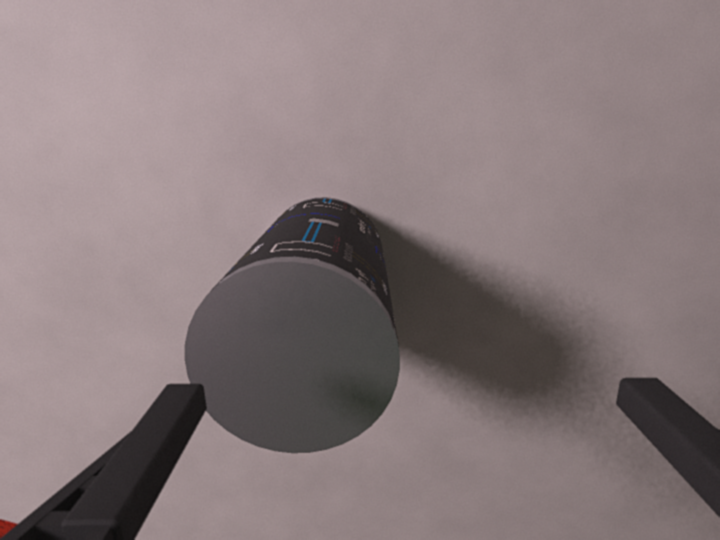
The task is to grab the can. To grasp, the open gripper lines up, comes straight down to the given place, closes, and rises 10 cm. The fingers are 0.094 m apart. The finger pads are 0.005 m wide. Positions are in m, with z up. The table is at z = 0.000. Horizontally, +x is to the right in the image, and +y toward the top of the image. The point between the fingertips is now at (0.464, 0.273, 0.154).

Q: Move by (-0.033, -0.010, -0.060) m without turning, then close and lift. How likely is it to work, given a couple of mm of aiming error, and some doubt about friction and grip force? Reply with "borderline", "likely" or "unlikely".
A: likely

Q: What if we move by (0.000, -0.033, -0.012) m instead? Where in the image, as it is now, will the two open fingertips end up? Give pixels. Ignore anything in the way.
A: (232, 475) and (572, 471)

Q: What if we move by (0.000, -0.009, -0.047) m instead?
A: (255, 339) and (535, 335)

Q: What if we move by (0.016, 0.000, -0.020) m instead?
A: (289, 354) and (635, 349)
